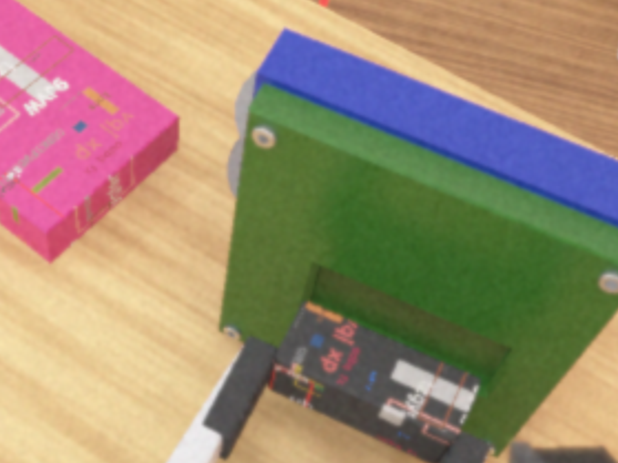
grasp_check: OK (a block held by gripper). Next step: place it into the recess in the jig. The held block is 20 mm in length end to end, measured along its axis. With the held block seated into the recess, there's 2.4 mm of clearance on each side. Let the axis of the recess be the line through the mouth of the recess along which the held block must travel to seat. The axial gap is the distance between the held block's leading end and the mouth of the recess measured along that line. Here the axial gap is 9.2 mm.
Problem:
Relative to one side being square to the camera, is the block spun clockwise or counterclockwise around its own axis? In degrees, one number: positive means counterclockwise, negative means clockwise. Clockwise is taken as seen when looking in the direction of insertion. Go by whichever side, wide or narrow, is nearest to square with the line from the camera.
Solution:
0.6
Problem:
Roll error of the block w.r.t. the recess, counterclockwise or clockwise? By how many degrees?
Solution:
0.0°
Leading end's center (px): (384, 354)
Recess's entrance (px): (402, 332)
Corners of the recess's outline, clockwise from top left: (317, 268), (511, 352), (483, 393), (304, 313)
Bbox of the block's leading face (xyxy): [298, 301, 477, 405]
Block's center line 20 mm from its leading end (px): (356, 413)
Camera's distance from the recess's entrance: 29.3 cm
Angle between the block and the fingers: 0.1°
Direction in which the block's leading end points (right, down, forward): [0.45, -0.81, 0.38]
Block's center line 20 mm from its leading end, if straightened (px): (356, 413)
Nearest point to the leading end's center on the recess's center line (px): (389, 358)
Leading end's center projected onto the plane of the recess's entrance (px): (397, 328)
